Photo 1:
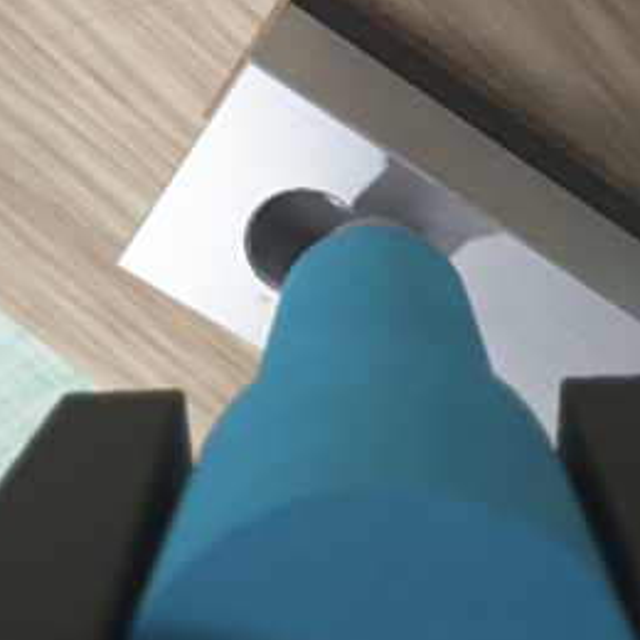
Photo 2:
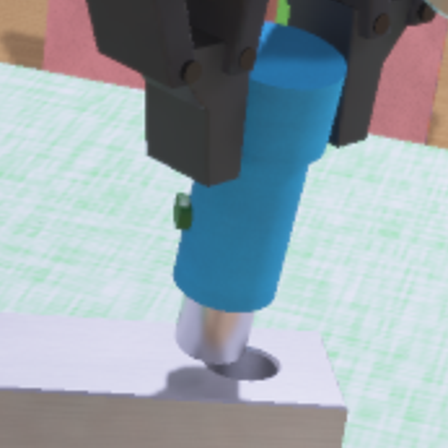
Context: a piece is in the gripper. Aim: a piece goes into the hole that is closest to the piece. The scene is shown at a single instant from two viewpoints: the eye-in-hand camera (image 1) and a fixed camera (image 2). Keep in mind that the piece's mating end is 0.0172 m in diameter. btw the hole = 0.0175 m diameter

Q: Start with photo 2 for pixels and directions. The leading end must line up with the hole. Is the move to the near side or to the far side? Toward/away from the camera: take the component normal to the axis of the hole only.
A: Far side
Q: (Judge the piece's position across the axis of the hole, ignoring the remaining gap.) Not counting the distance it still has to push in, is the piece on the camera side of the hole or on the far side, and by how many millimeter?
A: On the camera side, 7.2 mm.
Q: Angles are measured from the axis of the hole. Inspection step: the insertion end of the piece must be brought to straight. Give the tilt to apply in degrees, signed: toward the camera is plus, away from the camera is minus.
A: 8°
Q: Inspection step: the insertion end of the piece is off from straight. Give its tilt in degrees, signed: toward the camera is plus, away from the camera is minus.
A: -8°
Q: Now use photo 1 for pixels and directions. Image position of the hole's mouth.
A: (304, 245)
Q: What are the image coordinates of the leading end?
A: (372, 272)
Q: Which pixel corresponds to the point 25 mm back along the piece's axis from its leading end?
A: (374, 346)
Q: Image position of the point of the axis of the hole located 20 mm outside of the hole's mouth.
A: (286, 314)
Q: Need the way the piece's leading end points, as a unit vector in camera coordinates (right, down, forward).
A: [0.00, -0.19, 0.98]
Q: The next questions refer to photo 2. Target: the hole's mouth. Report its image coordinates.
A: (241, 362)
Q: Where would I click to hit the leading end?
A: (209, 343)
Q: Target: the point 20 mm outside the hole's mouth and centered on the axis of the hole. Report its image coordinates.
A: (252, 284)
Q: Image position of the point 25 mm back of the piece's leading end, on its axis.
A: (231, 251)
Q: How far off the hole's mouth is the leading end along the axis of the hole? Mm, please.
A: 7.1 mm
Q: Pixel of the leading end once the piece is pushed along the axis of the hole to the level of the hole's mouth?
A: (206, 370)
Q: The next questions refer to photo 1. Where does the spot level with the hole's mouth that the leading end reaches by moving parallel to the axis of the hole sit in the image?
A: (374, 249)
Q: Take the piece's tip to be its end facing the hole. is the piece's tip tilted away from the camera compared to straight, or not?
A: yes
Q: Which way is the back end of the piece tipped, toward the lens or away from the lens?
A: Toward the lens
